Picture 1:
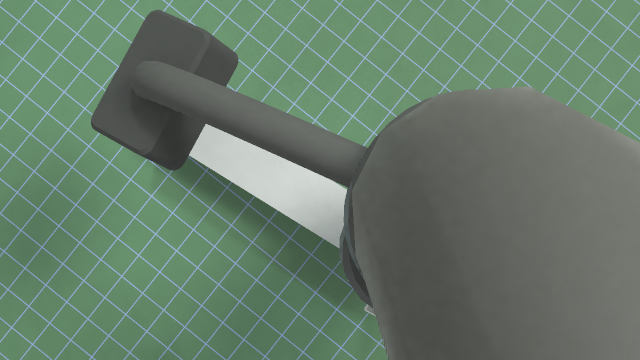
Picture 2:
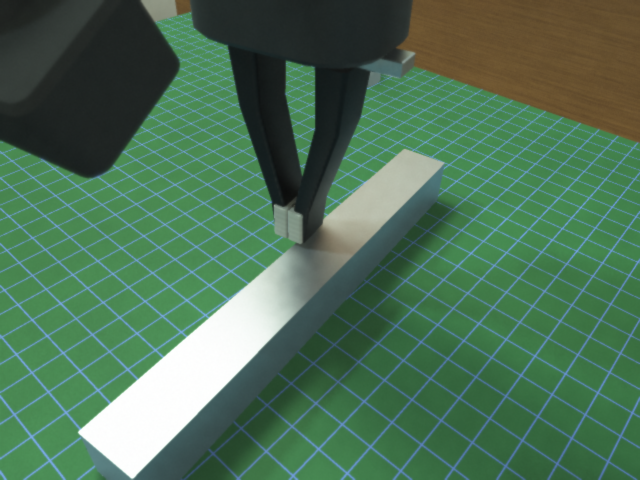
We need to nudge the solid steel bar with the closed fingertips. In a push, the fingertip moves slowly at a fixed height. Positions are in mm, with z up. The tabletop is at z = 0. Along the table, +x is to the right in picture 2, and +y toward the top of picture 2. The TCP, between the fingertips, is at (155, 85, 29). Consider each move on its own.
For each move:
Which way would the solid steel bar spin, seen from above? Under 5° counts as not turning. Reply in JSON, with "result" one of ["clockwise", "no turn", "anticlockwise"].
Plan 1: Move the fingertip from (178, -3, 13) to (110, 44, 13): {"result": "clockwise"}
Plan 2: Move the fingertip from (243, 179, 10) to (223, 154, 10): {"result": "no turn"}
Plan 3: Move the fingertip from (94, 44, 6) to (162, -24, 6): {"result": "anticlockwise"}
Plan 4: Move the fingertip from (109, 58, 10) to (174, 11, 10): {"result": "anticlockwise"}
